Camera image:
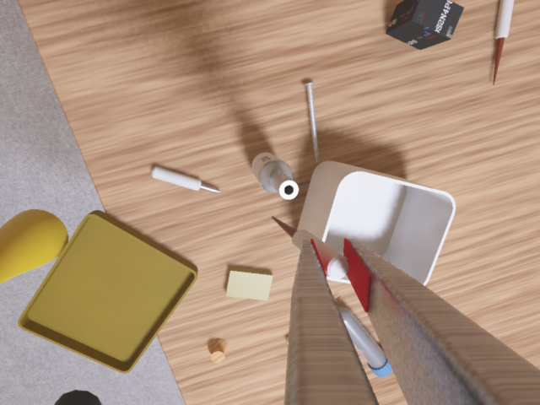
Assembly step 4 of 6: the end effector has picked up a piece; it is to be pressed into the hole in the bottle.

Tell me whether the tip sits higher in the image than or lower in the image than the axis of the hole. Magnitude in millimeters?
Lower, 16.5 mm

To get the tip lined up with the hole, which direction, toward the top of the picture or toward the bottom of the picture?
Up

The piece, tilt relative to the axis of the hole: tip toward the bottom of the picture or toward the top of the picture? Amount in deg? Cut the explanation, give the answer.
Down, 1 degree

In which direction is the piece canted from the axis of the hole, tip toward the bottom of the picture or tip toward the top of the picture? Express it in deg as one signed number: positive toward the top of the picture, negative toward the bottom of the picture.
-1

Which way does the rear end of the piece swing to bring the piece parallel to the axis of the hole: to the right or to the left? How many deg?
Left, 11 degrees

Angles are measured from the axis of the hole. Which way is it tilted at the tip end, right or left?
left
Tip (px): [272, 217]
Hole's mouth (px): [288, 190]
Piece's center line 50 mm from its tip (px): [306, 242]
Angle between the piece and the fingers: 20 degrees
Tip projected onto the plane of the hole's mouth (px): [270, 214]
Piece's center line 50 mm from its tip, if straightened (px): [287, 245]
